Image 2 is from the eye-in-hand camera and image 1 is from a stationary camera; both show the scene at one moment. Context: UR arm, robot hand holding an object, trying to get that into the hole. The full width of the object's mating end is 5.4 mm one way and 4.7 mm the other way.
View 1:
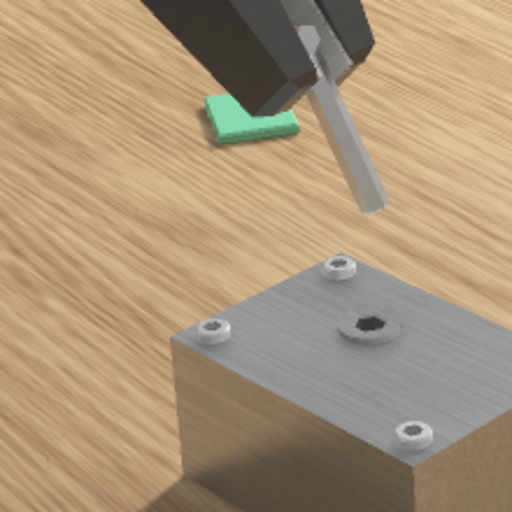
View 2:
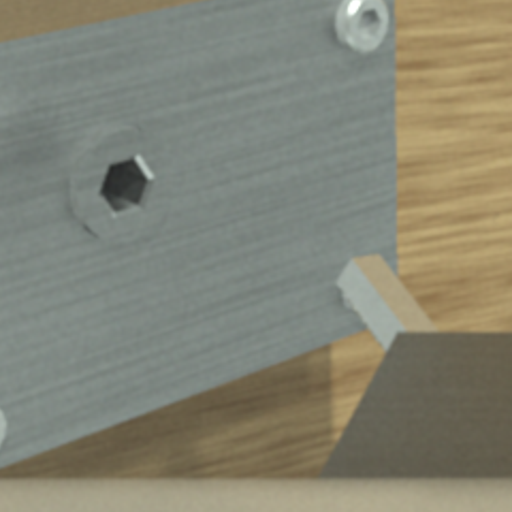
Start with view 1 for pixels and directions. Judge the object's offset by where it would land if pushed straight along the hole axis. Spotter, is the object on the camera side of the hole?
Yes
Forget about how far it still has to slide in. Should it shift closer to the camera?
No
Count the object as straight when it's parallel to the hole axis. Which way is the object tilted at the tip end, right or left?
Right
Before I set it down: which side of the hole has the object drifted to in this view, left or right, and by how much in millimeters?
Right, 2.2 millimeters
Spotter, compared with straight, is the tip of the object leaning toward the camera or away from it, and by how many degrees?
Toward the camera, 7°
